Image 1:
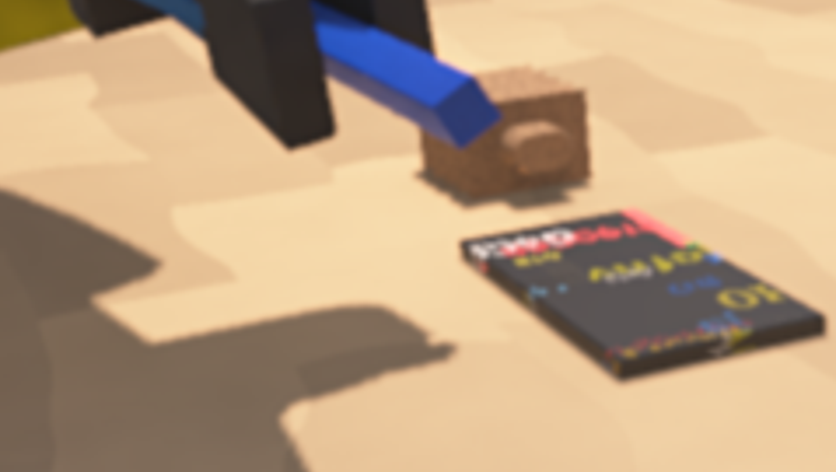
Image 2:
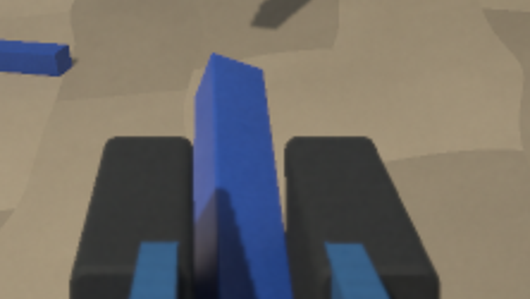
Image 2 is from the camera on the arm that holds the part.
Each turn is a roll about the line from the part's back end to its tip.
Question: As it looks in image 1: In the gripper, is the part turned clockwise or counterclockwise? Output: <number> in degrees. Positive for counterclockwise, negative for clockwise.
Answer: 20
